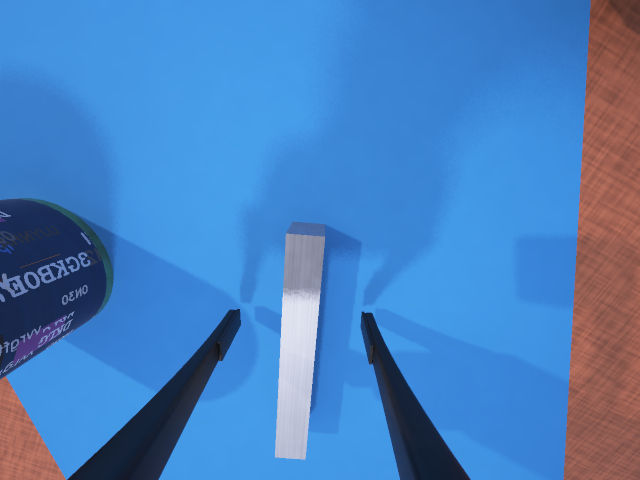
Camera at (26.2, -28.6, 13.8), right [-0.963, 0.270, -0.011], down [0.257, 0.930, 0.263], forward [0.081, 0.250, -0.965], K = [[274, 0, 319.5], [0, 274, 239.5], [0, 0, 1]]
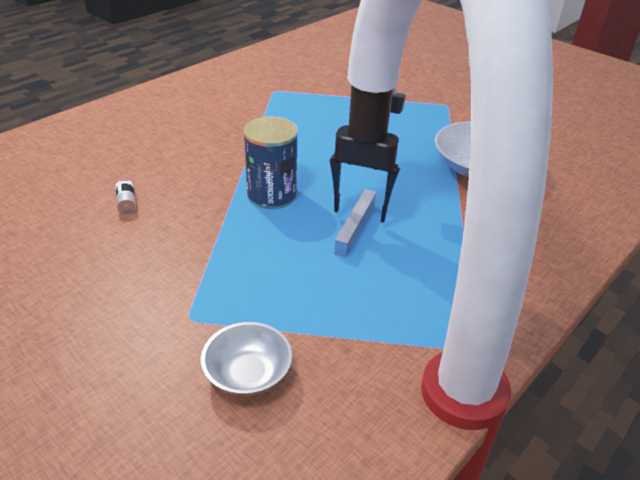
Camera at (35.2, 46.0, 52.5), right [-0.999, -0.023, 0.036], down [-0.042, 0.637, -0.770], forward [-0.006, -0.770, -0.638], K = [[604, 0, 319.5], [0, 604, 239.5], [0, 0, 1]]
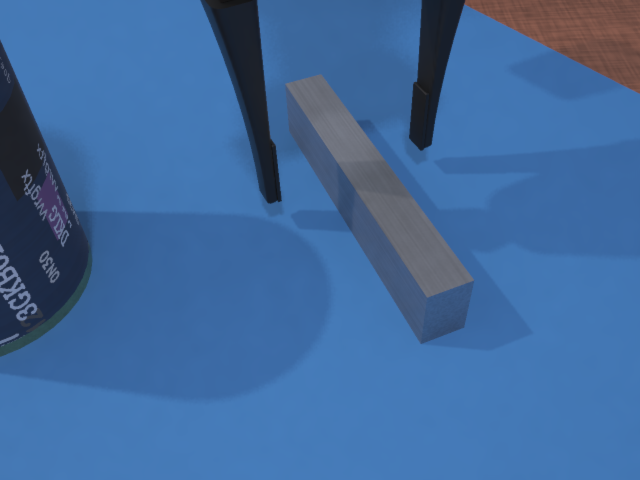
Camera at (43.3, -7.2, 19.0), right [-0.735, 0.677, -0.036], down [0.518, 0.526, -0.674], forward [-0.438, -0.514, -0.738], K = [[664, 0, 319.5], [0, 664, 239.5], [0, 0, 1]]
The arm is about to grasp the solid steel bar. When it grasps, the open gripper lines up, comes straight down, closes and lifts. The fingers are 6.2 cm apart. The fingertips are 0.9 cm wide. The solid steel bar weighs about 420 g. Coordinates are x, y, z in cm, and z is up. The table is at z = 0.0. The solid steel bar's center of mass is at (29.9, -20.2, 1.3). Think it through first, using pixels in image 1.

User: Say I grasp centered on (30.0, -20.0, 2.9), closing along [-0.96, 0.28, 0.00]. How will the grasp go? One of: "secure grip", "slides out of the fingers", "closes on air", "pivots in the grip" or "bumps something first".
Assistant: Open fingertips: (229, 367) and (360, 369)
Their height above the table: 2.9 cm
Way in: clear.
Between the pads: nothing. They close 0.3 cm short of it.
Answer: closes on air
